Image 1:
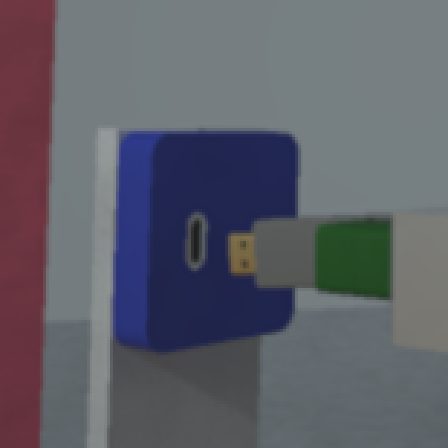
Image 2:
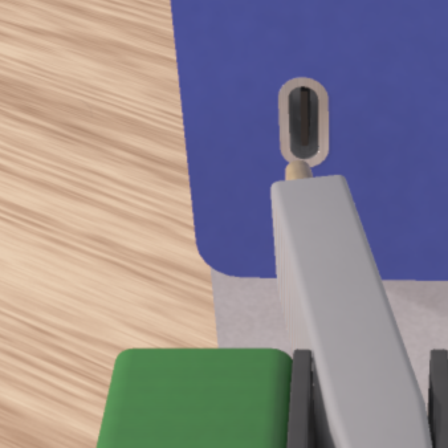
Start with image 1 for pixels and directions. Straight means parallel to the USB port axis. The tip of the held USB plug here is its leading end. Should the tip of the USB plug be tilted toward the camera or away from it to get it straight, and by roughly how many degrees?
Away from the camera, 10°
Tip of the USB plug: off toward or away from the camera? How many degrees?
Toward, 10°
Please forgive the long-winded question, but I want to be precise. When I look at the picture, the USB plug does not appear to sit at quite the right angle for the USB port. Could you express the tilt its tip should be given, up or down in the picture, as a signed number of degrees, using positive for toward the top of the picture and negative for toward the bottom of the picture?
+7°
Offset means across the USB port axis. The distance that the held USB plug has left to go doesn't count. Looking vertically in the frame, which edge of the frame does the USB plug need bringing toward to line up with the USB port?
The top edge
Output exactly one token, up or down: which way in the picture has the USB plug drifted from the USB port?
down
